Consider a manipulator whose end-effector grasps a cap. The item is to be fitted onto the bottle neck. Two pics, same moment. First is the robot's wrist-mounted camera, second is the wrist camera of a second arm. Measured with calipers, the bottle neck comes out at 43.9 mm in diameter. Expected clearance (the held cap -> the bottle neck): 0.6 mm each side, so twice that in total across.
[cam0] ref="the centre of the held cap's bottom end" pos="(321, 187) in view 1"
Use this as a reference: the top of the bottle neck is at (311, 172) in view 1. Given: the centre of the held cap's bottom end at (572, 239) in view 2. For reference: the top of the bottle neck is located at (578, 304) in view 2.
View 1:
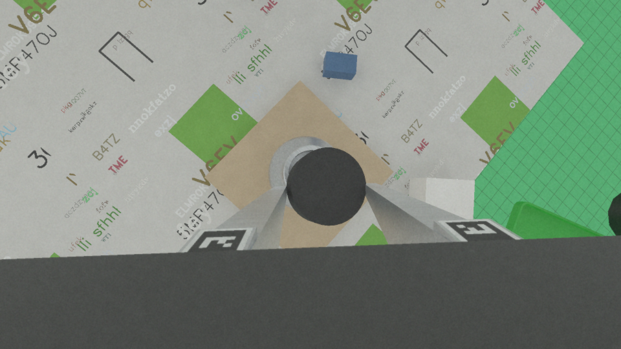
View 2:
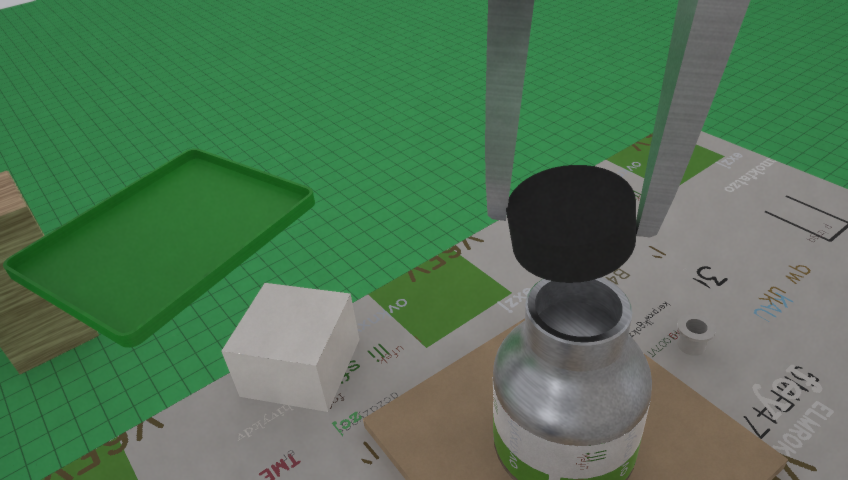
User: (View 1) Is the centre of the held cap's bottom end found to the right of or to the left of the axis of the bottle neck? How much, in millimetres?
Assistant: 4.3 mm right
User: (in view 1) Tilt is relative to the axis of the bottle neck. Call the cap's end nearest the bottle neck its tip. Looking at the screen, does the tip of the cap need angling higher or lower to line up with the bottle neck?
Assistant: Higher
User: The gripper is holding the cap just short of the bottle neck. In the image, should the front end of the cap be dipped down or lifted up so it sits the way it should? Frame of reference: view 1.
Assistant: up
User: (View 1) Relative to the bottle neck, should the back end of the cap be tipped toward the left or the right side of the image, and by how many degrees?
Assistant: Toward the left side, 8 degrees
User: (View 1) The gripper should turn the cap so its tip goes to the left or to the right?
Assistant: So the tip goes to the right.
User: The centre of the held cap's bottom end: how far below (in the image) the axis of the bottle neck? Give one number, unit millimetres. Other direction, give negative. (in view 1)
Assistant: 10.6
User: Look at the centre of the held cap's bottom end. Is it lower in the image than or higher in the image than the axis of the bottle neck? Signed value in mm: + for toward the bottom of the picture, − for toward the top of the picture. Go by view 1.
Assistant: 10.6
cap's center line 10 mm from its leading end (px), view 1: (325, 186)
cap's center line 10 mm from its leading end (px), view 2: (571, 221)
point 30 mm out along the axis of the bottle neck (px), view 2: (584, 250)
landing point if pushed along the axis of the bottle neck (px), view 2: (568, 286)
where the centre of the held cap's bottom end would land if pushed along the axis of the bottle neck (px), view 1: (316, 186)
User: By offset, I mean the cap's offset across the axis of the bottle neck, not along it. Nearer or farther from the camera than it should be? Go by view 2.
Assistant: farther
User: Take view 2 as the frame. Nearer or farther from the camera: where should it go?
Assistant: nearer
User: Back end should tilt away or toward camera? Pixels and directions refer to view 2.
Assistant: away
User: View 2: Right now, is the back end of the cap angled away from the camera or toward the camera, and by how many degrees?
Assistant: Toward the camera, 4 degrees
